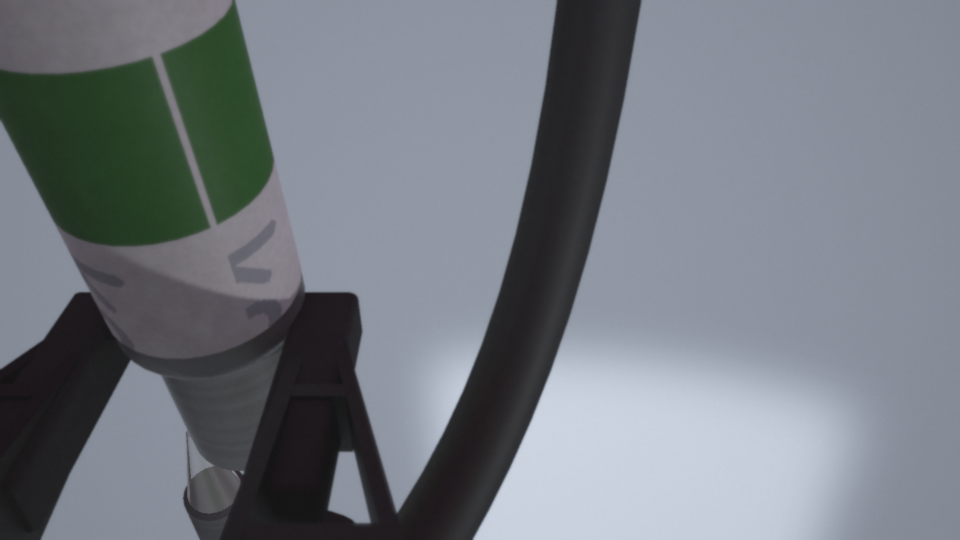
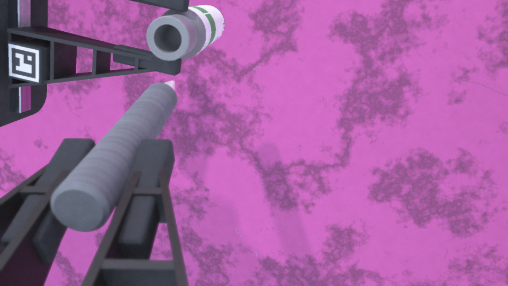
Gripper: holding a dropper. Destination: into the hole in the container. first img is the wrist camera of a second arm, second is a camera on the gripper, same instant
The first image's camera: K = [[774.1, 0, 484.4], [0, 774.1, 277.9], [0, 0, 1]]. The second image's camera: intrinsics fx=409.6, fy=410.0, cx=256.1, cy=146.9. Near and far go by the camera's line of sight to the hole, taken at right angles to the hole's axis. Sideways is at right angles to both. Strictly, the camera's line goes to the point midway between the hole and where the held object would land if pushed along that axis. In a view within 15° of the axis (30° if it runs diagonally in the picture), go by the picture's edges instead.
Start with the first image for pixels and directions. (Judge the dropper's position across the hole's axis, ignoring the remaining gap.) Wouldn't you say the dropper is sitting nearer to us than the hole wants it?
No
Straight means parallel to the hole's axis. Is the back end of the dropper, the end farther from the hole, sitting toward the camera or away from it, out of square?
Away from it
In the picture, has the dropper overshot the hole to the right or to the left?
It has overshot to the left.
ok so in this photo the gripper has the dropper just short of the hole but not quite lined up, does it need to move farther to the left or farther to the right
farther to the right
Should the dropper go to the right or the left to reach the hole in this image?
The right
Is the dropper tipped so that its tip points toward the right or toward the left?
Its tip points toward the right.
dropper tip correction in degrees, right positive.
-3
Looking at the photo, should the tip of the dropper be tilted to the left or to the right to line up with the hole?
To the left.
